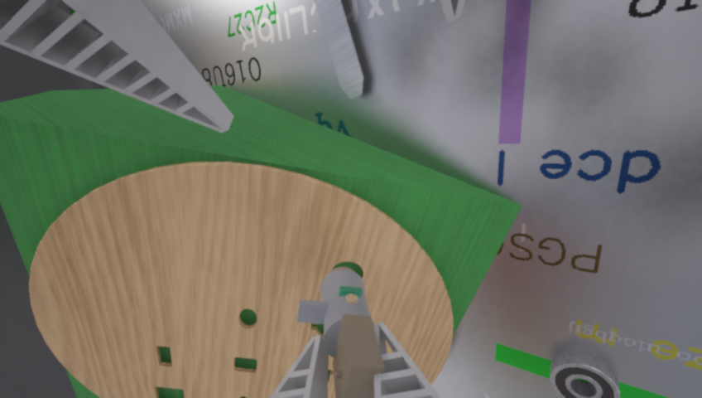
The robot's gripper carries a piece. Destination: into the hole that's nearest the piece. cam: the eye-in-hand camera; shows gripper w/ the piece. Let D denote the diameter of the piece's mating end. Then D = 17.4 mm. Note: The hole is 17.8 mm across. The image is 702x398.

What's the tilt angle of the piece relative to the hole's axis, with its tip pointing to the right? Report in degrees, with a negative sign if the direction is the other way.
-5.8
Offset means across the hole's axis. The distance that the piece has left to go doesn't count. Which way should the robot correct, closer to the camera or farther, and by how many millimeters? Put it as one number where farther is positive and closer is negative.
+7.1 mm
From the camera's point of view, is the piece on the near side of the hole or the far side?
The near side.
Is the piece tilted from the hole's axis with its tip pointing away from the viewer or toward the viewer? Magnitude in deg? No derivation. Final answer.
Away, 9.0°
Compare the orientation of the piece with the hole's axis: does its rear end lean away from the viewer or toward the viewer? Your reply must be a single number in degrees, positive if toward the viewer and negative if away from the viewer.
9.0
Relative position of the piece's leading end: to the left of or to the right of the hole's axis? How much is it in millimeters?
Left, 3.2 mm
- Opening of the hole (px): (347, 274)
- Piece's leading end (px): (341, 281)
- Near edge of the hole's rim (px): (347, 261)
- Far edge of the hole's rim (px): (347, 286)
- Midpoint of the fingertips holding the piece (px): (350, 336)
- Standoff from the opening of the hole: 13.1 mm
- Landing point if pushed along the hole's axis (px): (341, 264)
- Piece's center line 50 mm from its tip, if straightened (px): (340, 379)
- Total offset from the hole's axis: 7.8 mm
